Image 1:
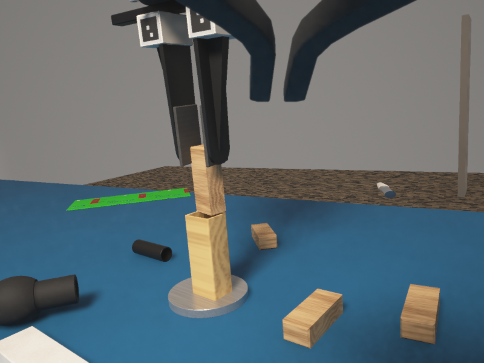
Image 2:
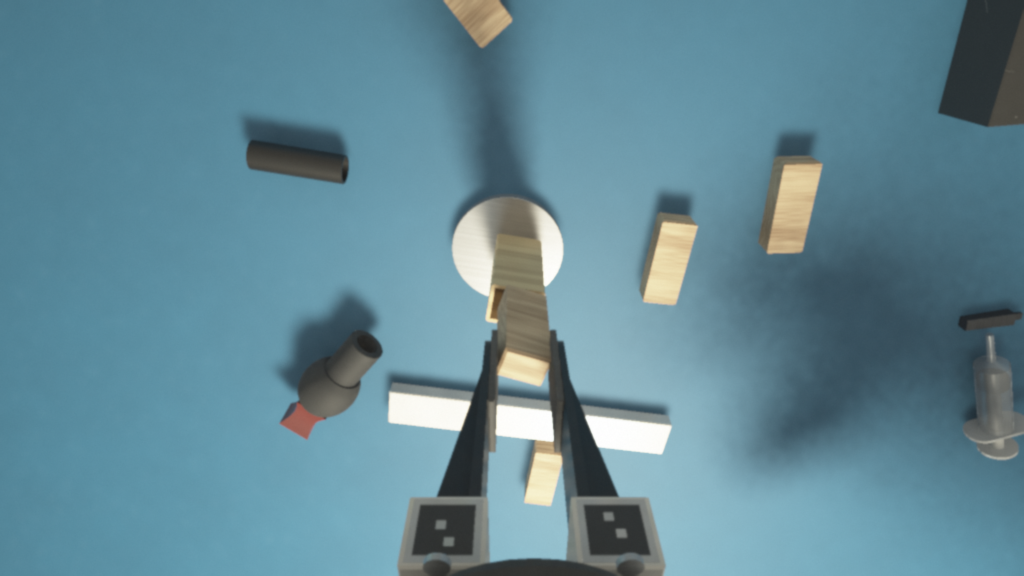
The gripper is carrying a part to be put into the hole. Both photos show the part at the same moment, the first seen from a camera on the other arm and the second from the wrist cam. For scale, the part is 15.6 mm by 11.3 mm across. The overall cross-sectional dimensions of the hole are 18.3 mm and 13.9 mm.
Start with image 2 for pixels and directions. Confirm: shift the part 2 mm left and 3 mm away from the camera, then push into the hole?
Not yet. Swing the part's back end 3° toward the camera, pivoting on its tip. Turn it 9° counterclockwise, as seen from its back end. Then make that move, and push it straight in.
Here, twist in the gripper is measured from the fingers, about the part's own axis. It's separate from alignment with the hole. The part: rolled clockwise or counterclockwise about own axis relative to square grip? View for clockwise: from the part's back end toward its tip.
clockwise
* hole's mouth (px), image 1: (205, 214)
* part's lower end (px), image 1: (211, 212)
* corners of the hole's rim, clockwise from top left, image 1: (187, 215), (203, 209), (223, 213), (207, 218)
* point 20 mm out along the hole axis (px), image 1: (202, 182)
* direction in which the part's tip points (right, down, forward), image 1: [0.08, 0.97, 0.23]
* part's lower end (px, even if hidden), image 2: (521, 300)
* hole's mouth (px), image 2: (515, 307)
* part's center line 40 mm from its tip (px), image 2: (523, 365)
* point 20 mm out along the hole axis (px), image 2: (514, 334)
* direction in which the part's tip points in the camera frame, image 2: [0.00, -0.52, 0.86]
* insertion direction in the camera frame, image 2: [0.01, -0.47, 0.88]
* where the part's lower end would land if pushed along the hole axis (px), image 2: (521, 300)
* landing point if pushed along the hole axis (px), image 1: (211, 213)
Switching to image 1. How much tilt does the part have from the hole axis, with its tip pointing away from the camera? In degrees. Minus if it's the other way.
3
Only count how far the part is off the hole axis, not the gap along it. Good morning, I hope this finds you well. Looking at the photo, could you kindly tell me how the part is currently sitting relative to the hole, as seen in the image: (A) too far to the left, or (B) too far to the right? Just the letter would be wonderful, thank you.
B
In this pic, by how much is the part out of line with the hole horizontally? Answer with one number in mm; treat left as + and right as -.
-4 mm
